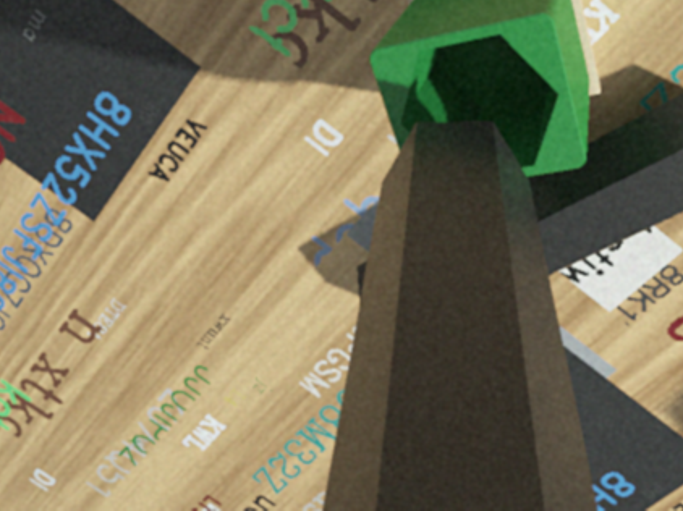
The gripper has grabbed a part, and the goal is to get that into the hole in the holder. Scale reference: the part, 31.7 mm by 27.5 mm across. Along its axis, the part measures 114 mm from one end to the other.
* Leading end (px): (455, 180)
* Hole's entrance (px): (477, 109)
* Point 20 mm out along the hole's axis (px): (463, 149)
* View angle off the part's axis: 26°
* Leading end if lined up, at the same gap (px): (470, 130)
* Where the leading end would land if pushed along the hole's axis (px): (463, 157)
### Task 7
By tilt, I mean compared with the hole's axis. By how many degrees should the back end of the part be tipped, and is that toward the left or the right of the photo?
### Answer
9°, toward the left.
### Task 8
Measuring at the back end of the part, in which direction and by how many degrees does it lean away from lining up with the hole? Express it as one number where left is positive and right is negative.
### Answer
-9°
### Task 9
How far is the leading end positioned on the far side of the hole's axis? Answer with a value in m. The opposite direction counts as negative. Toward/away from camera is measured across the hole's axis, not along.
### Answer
+0.0126
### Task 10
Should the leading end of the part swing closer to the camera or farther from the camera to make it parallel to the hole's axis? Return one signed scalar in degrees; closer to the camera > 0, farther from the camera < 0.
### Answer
+6
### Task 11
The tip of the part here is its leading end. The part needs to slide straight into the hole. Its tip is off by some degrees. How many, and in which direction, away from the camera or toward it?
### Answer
6 degrees, away from the camera.
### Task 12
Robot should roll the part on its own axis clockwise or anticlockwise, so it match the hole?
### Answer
anticlockwise
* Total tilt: 11°
